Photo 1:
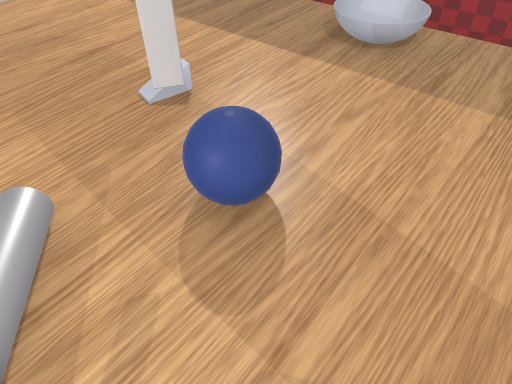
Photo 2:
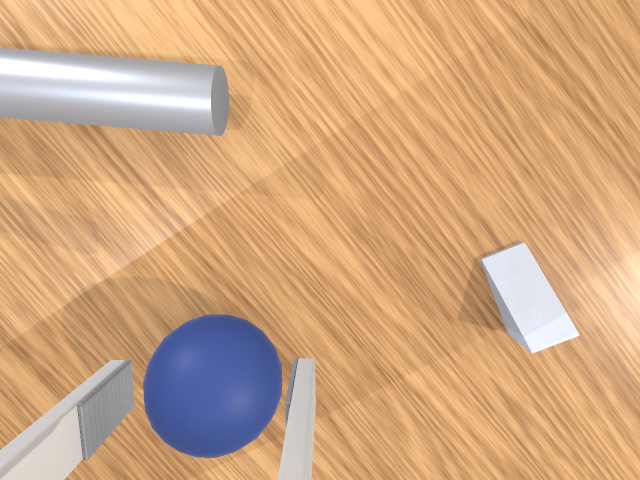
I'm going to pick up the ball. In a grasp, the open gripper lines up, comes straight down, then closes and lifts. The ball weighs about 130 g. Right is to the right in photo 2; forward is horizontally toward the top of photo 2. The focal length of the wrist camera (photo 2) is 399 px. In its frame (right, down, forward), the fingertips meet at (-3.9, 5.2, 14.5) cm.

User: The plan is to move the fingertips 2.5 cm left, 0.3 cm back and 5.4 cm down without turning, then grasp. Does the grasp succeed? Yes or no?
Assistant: No

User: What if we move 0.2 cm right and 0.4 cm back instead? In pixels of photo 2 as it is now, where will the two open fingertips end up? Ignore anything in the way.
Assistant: (140, 392) and (301, 391)

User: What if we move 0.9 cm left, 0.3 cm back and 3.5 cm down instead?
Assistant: (151, 351) and (281, 350)
